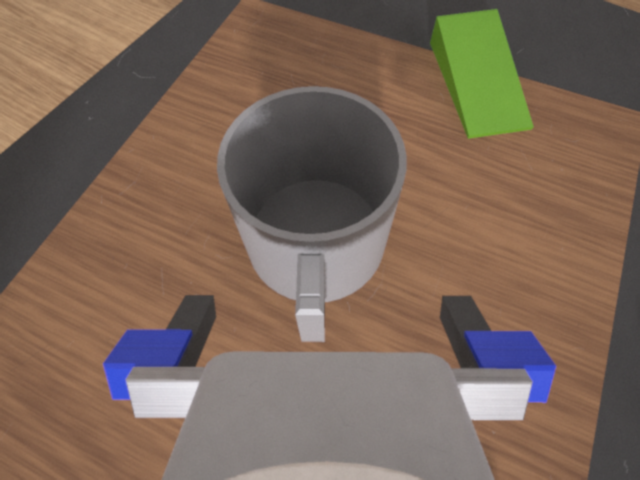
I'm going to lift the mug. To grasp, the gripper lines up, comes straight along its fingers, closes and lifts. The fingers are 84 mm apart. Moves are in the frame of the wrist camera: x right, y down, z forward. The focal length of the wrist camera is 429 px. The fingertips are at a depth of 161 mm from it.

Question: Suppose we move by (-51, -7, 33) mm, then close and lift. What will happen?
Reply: A finger hits the mug on the way in.

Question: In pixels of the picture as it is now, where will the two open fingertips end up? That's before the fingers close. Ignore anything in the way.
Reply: (120, 277) and (305, 277)

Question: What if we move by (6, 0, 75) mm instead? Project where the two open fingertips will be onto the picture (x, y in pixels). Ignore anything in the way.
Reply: (259, 283) and (412, 284)

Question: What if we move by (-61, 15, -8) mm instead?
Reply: (41, 349) and (274, 350)

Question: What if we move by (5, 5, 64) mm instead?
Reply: (254, 296) and (414, 296)

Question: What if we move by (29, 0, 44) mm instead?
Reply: (299, 290) and (475, 290)
